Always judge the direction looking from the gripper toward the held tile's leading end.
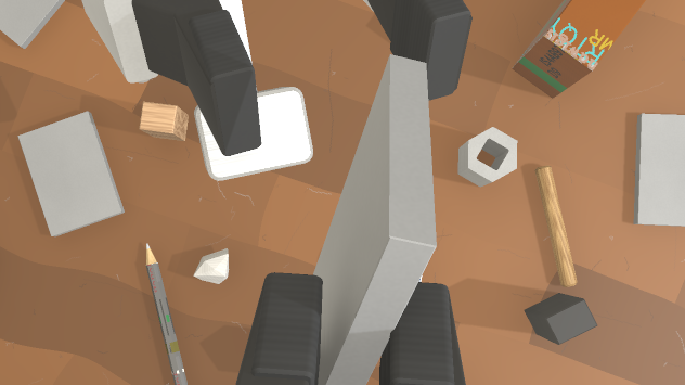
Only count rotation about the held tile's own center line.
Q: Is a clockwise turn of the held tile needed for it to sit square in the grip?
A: No
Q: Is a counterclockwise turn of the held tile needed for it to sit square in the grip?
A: Yes
